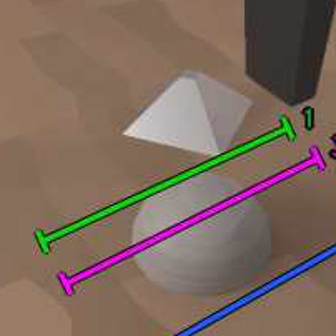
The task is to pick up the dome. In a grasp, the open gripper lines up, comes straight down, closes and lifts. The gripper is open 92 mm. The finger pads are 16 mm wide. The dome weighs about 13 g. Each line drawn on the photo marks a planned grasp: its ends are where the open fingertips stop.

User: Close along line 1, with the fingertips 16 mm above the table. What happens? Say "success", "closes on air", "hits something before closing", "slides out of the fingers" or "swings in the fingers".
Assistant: slides out of the fingers
